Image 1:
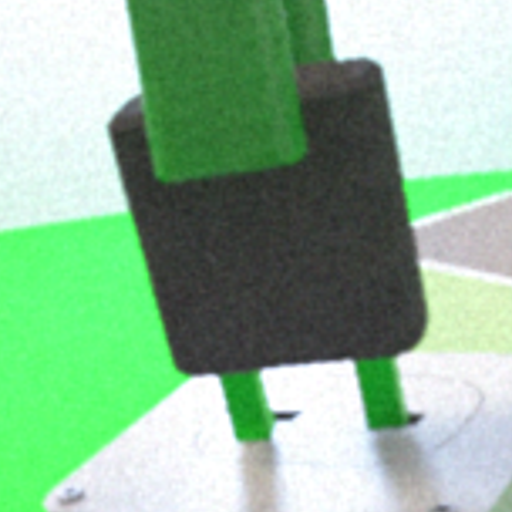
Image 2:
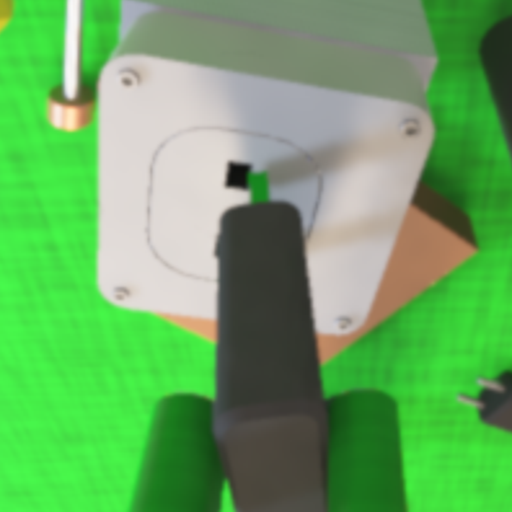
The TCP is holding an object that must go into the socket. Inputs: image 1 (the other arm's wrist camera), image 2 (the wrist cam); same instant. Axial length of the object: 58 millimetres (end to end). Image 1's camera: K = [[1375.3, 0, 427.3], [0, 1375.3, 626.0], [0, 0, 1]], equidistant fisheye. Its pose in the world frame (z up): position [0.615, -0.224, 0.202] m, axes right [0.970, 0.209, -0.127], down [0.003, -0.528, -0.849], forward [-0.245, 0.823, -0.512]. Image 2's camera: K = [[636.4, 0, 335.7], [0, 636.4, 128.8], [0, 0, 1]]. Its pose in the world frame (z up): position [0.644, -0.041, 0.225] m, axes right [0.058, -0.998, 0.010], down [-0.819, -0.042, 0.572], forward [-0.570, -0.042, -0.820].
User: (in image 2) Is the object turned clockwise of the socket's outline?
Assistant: No.

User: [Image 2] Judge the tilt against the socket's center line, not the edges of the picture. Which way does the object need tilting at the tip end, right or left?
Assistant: Right

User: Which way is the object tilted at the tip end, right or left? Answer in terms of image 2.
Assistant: Left

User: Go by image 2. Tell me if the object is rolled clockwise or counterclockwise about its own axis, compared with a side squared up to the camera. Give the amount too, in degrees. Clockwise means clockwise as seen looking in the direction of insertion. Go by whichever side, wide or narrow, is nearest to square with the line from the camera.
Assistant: 2.6° counterclockwise
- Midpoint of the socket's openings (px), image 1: x=338, y=416
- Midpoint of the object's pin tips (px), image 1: x=321, y=431
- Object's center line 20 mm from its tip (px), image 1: x=295, y=320
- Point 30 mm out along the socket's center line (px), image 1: x=309, y=242
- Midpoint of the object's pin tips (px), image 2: x=263, y=218
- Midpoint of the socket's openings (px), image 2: x=232, y=213
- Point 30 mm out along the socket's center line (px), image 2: x=212, y=323
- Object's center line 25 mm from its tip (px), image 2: x=269, y=308
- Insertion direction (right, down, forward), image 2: [-0.01, -0.57, 0.82]
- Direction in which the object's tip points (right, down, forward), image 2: [-0.13, -0.58, 0.80]
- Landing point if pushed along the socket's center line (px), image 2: x=264, y=216
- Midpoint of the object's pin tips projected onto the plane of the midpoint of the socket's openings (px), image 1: x=322, y=434
